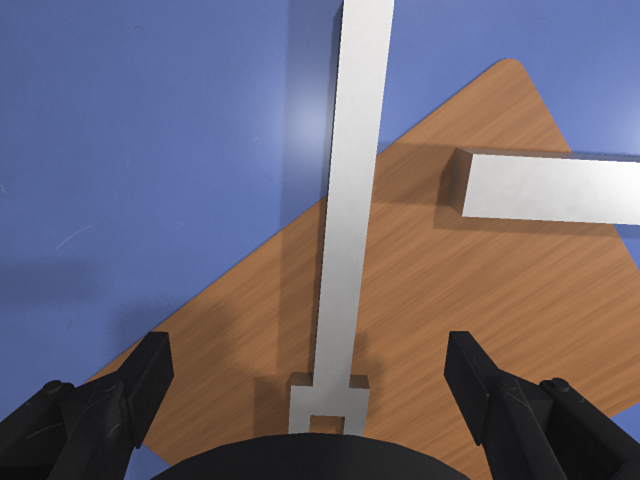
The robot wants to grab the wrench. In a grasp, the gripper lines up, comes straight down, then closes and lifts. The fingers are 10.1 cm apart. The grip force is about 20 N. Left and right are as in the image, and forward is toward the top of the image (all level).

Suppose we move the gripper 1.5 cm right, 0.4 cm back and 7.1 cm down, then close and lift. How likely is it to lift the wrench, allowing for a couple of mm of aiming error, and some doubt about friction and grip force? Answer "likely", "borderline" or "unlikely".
borderline
